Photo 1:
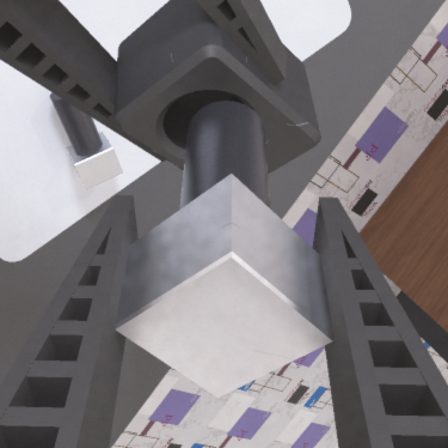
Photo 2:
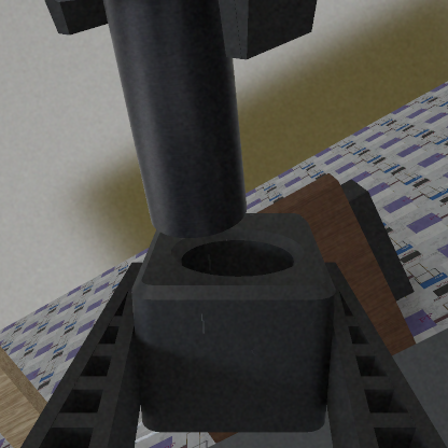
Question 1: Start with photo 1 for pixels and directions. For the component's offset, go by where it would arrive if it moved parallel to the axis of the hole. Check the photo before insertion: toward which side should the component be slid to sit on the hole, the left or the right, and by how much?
The left, 4.6 mm
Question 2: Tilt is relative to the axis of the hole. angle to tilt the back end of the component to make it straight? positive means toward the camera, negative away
-14°
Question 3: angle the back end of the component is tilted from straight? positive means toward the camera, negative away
+14°
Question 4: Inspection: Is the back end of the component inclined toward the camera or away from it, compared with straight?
The back end is inclined 14° toward the camera.
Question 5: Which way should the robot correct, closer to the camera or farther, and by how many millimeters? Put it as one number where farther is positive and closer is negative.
+6.6 mm
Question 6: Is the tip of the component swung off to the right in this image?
Yes.
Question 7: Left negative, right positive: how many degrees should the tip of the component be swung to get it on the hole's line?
-4°
